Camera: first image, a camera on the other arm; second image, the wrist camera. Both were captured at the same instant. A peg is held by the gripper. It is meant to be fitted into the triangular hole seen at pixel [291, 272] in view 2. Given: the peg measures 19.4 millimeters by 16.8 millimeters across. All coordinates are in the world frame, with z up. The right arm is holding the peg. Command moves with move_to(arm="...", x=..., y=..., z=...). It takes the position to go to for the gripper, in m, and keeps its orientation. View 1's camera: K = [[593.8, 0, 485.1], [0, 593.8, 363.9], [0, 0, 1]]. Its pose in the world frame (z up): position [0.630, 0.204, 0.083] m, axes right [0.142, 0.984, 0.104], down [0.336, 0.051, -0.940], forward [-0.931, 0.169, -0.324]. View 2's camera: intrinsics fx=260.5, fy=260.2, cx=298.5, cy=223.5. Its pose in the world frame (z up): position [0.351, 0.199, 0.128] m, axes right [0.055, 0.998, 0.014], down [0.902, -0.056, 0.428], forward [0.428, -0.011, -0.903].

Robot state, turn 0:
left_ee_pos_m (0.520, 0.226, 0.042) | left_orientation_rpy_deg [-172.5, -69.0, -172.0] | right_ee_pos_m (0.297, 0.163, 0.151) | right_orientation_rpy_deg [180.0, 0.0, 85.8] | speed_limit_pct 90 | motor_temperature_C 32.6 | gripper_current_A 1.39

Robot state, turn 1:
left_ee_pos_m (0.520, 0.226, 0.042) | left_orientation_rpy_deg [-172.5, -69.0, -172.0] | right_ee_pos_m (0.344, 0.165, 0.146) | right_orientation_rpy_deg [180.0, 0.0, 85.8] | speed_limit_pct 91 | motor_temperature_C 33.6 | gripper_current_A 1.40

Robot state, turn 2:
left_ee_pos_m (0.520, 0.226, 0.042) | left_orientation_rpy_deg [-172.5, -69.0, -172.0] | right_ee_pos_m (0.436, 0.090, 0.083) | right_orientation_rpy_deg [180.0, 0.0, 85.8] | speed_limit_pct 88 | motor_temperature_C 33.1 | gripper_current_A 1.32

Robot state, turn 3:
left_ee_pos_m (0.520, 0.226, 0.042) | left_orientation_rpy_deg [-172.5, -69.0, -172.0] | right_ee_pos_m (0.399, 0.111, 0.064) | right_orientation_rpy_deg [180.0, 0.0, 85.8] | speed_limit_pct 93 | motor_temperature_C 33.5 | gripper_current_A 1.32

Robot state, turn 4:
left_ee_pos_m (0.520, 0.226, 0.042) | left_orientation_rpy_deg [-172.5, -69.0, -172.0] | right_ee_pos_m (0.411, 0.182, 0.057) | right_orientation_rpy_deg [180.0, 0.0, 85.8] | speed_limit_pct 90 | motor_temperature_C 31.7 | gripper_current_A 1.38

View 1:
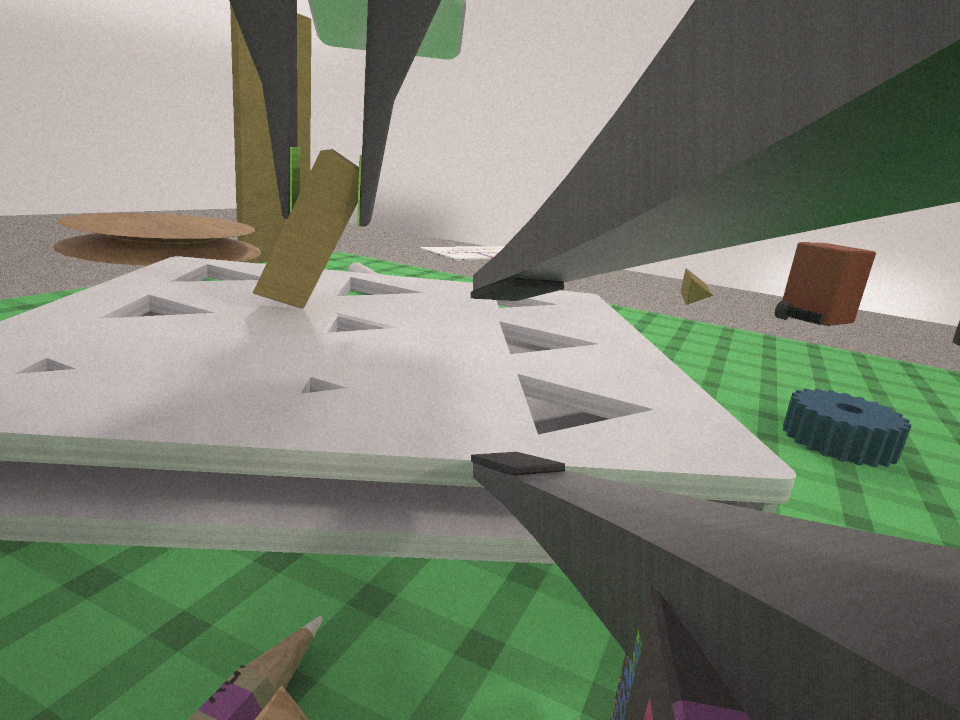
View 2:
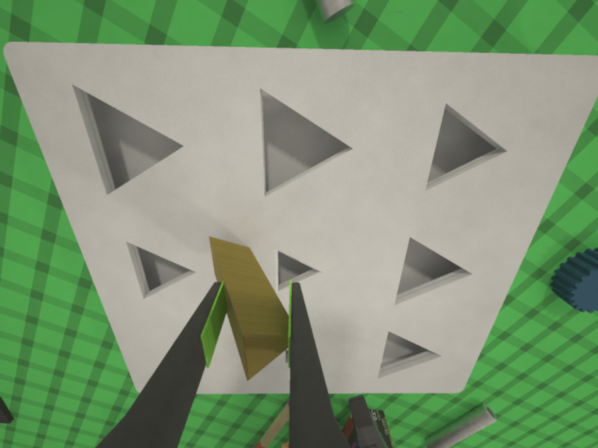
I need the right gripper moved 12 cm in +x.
move_to(arm="right", x=0.531, y=0.182, z=0.057)
